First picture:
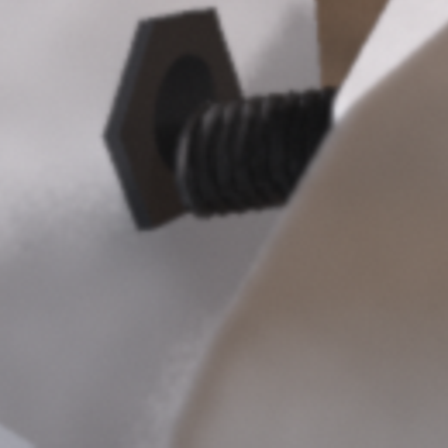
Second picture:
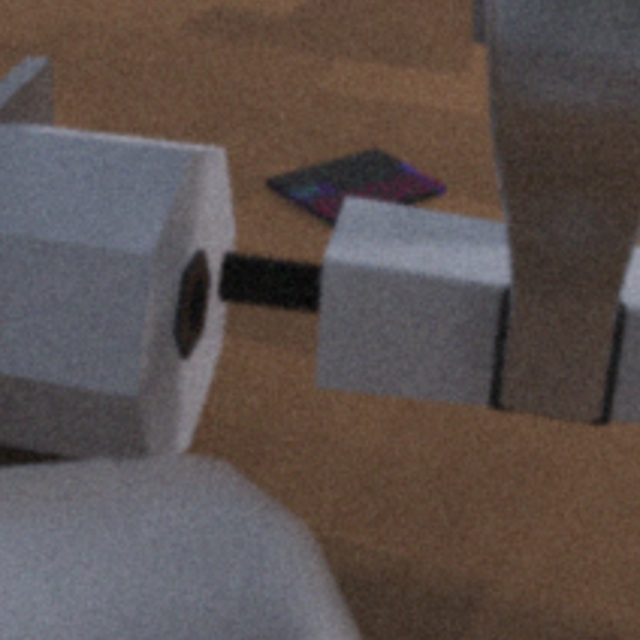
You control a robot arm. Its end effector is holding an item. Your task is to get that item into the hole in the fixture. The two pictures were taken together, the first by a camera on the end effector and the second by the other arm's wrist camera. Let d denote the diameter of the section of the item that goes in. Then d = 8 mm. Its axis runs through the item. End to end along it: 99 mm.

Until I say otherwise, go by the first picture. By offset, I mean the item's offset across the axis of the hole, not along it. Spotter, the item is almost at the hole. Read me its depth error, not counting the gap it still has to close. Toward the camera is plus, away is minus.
+4.4 mm
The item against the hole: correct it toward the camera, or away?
away
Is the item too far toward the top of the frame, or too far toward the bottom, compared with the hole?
Too far toward the bottom
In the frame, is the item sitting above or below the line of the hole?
Below
